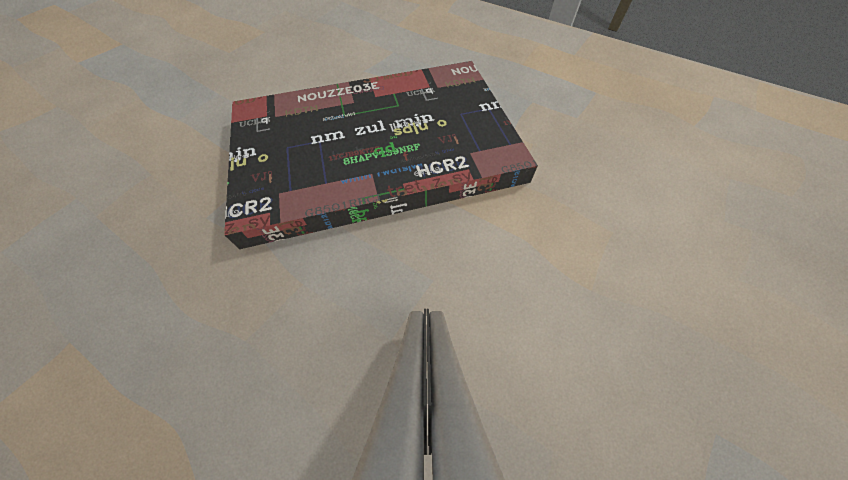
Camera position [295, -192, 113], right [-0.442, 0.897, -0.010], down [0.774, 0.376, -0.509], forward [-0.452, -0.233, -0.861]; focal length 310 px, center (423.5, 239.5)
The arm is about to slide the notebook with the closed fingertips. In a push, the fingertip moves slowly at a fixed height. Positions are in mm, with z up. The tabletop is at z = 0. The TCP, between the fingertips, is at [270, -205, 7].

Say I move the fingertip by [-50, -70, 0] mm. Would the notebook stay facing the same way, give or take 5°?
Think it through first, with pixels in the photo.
The push goes from [426, 325] to [339, 162].
In the photo, it goes mostly up.
The center of mass is at [374, 140].
The push's line passes left of the center of mass.
Pushing up, left of the center of mass, turns it clockwise.
Answer: No.
